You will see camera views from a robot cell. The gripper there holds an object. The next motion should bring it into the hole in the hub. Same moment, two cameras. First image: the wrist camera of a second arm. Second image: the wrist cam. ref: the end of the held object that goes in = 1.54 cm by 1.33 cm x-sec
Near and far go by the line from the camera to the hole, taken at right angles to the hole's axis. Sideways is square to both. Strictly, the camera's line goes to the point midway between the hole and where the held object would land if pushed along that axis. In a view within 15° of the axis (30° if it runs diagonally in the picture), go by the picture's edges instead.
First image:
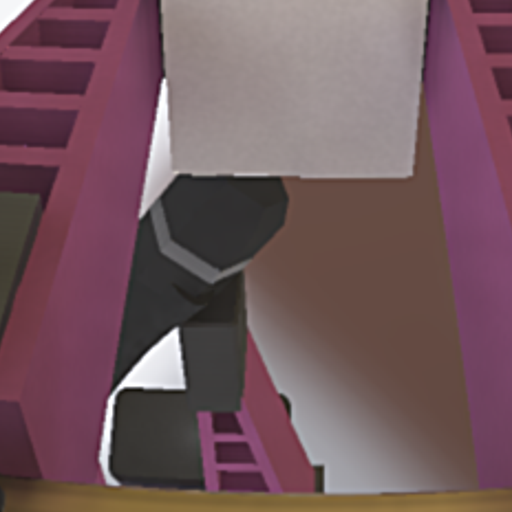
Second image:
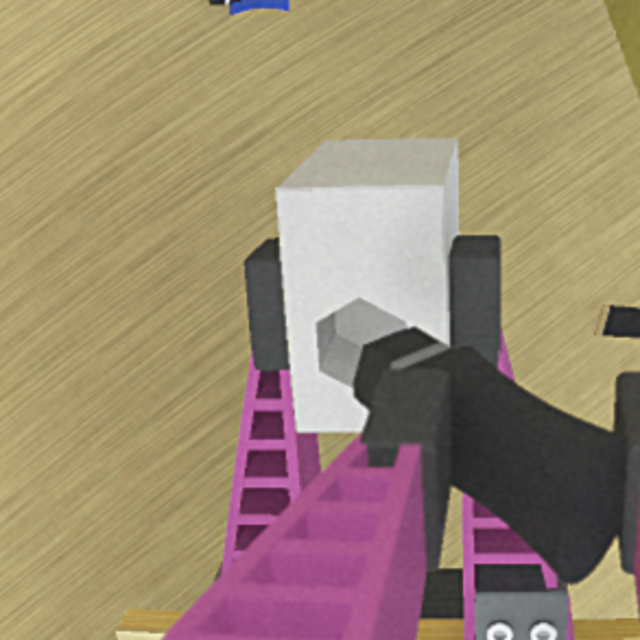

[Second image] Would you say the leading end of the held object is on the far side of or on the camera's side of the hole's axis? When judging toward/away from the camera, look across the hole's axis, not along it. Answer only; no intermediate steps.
Camera's side
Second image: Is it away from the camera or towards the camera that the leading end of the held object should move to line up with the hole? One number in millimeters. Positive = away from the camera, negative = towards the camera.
+3.8
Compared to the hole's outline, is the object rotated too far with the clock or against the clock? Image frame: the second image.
with
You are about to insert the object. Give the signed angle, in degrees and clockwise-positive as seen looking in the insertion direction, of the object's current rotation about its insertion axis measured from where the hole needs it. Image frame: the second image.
+21°
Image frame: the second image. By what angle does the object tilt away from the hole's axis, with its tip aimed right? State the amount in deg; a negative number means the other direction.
-32
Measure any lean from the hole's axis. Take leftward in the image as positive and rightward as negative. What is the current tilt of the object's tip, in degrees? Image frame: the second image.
32°
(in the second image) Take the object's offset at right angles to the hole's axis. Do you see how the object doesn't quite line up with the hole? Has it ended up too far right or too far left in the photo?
It's ended up too far right.
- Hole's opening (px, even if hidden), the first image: (298, 98)
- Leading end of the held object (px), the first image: (253, 174)
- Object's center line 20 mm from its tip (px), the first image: (172, 264)
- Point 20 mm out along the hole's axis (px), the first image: (296, 223)
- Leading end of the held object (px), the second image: (387, 367)
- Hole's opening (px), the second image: (362, 346)
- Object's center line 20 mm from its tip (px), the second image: (459, 418)
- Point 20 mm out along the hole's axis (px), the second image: (342, 399)
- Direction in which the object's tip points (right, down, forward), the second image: [-0.56, -0.35, 0.75]
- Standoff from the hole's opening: 13.4 mm
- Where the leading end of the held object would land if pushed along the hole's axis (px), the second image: (396, 335)
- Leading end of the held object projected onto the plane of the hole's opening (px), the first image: (252, 89)
